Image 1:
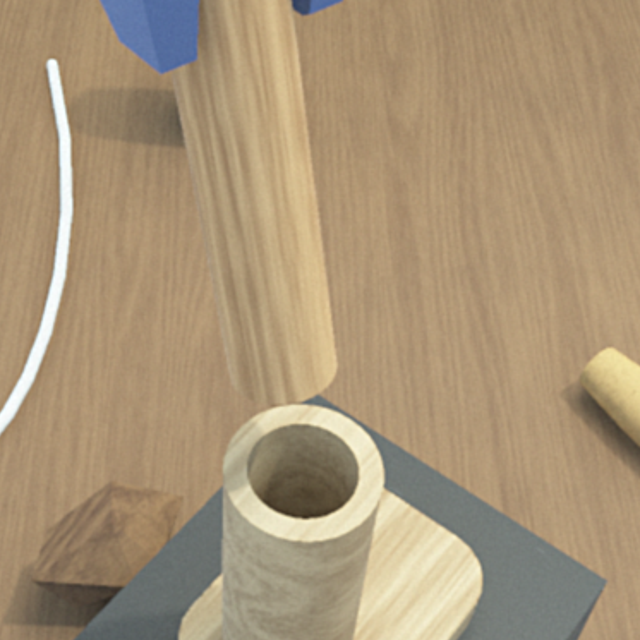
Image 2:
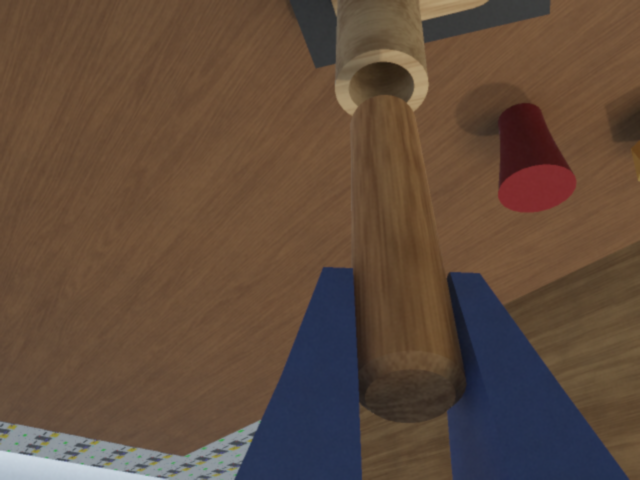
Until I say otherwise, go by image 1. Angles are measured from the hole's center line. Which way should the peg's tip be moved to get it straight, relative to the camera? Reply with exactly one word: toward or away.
away
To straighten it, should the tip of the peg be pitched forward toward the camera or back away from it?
The tip should be pitched back away from the camera.
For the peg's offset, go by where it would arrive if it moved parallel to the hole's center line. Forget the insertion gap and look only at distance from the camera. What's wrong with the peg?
Too far from the camera.
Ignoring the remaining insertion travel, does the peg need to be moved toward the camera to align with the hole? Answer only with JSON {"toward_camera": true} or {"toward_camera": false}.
{"toward_camera": true}
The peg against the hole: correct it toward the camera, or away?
toward the camera
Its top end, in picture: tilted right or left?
left
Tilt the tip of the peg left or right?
Left
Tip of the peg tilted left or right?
Right
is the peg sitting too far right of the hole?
no
